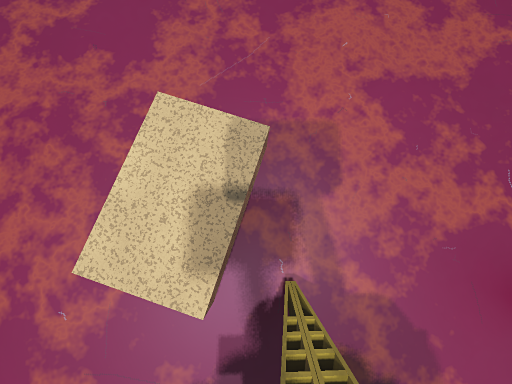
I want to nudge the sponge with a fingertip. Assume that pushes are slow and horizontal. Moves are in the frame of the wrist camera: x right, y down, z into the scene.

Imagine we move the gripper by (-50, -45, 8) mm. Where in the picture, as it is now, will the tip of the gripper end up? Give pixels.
(205, 210)

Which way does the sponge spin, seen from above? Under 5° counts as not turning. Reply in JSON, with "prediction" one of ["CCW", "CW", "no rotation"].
{"prediction": "no rotation"}

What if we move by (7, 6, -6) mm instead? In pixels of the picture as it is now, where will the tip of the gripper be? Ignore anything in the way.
(304, 306)

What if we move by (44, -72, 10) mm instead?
(358, 166)

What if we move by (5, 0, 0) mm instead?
(298, 289)
